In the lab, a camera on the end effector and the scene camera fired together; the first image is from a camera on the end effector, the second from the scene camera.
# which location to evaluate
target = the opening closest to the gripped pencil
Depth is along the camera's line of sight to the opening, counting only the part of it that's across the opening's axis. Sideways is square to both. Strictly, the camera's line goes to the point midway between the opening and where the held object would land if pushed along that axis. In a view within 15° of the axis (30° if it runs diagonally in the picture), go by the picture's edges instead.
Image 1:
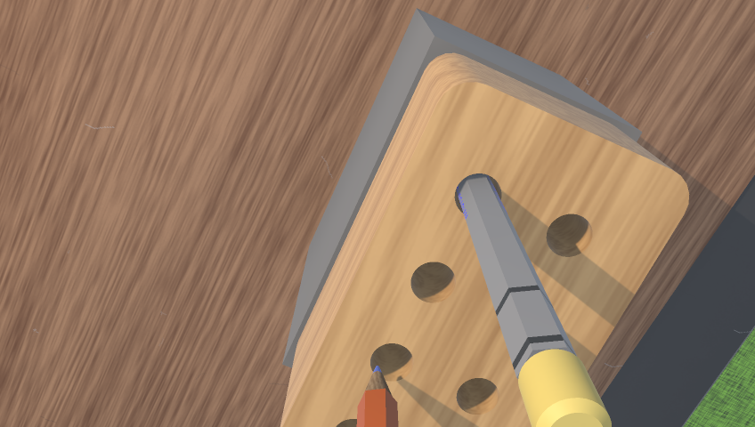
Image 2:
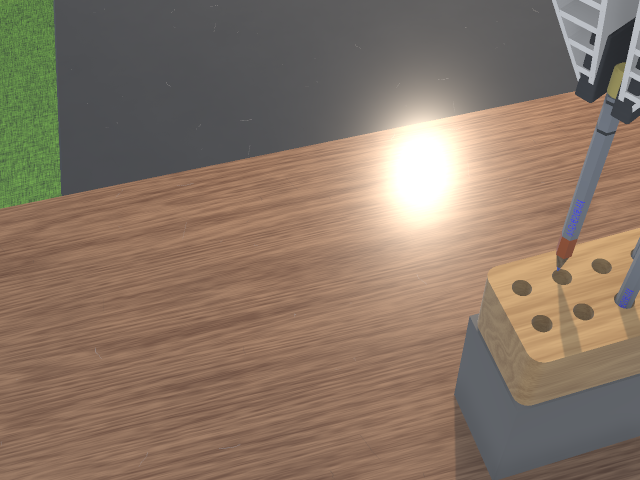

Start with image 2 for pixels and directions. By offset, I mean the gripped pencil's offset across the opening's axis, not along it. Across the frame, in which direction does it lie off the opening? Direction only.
left
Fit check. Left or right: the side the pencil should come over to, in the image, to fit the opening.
Right
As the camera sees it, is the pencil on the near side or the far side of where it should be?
the far side
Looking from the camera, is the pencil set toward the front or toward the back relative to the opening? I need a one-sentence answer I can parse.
It is set toward the back.
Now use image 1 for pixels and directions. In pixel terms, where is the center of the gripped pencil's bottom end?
x=377, y=367
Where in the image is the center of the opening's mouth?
x=391, y=362
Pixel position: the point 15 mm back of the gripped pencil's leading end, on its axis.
x=377, y=409
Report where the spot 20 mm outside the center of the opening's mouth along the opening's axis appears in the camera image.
x=393, y=419
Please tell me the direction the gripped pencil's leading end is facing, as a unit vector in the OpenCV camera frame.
[0.00, -0.33, 0.94]
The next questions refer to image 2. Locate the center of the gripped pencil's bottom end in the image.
x=557, y=270
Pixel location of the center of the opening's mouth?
x=562, y=276
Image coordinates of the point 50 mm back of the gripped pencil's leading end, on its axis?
x=582, y=196
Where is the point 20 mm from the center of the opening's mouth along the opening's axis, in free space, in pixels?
x=571, y=249
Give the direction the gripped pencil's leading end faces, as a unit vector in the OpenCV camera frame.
[0.05, 0.63, 0.78]
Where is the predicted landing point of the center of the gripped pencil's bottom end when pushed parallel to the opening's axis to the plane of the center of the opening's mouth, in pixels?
x=556, y=273
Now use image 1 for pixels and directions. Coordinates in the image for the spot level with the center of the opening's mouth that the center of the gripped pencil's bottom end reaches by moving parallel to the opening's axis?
x=377, y=362
